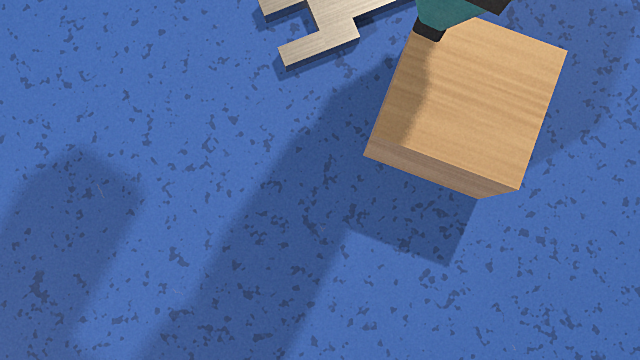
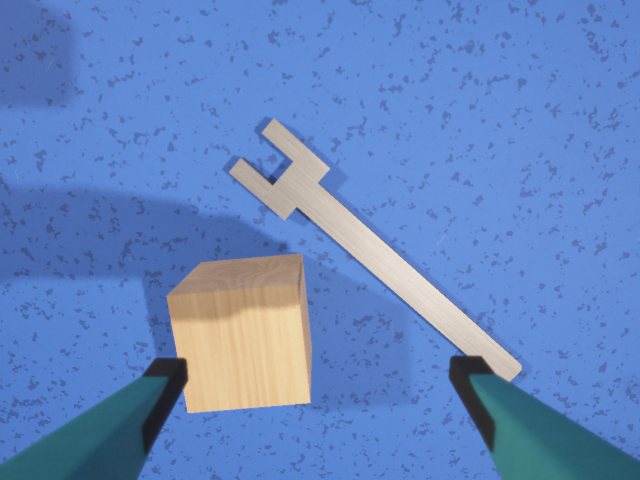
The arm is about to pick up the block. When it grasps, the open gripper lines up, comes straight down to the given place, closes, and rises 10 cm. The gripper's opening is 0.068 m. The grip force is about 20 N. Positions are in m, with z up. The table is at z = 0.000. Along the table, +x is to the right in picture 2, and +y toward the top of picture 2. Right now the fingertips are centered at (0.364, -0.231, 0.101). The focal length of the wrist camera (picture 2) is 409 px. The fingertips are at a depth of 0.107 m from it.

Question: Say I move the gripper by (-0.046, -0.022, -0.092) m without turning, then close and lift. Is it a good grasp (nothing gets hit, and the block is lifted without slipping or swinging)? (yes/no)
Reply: no

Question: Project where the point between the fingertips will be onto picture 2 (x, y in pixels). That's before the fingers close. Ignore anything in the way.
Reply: (224, 311)

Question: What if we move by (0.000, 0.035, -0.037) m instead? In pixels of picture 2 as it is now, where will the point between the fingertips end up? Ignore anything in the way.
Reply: (318, 213)

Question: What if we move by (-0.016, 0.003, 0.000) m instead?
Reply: (258, 357)

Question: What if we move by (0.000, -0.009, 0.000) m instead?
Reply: (318, 400)

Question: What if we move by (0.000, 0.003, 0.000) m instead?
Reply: (318, 356)
